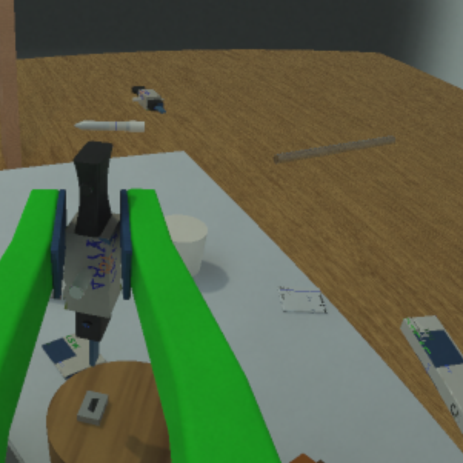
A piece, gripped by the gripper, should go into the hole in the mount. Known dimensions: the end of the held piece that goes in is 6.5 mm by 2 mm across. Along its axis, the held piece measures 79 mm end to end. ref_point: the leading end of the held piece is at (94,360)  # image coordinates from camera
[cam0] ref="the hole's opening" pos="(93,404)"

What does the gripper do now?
It's lined up and straight, so push it straight in.

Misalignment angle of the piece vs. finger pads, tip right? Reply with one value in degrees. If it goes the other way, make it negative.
0

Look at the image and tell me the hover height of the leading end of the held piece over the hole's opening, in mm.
24 mm

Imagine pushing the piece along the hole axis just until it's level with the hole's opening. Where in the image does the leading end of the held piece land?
(94,405)
